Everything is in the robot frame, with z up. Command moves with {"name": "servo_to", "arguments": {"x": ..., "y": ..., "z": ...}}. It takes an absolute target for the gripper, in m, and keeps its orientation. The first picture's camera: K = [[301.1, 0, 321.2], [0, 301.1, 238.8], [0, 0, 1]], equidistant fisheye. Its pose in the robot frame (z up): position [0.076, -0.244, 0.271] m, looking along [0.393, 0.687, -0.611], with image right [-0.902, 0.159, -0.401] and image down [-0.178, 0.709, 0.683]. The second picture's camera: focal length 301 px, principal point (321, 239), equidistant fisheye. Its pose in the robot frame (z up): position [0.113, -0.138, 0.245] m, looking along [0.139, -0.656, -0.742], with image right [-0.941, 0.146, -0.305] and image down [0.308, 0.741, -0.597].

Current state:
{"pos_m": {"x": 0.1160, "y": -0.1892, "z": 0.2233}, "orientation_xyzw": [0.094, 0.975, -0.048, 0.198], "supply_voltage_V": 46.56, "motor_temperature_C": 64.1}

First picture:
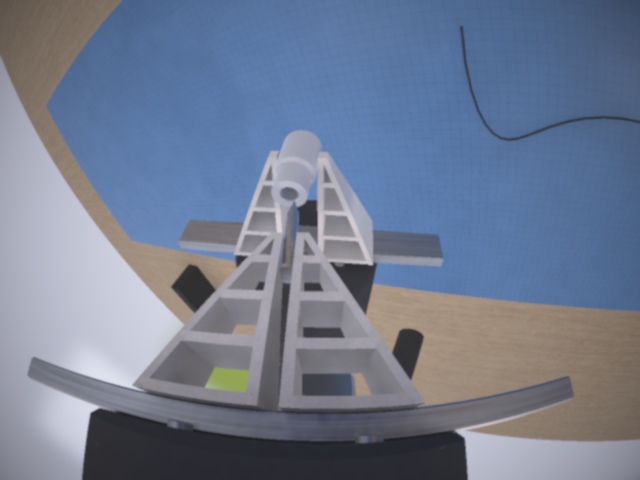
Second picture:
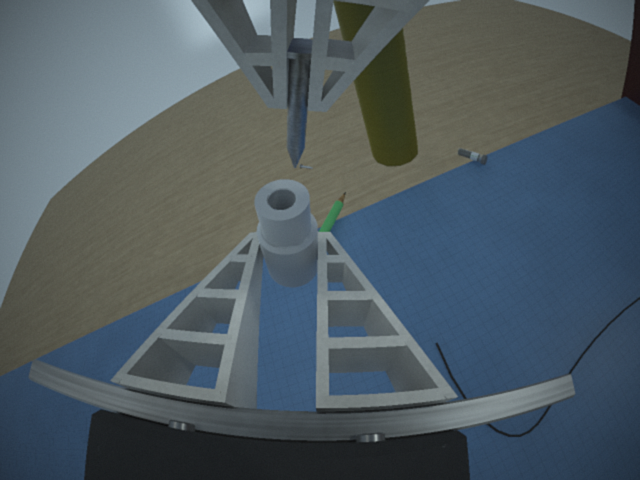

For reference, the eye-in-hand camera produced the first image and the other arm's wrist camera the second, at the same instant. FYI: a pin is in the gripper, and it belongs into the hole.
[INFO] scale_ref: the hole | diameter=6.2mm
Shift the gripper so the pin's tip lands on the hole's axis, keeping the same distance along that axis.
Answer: {"name": "servo_to", "arguments": {"x": 0.1196, "y": -0.1866, "z": 0.2240}}
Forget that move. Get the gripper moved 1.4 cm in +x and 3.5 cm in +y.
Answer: {"name": "servo_to", "arguments": {"x": 0.1300, "y": -0.1542, "z": 0.2233}}
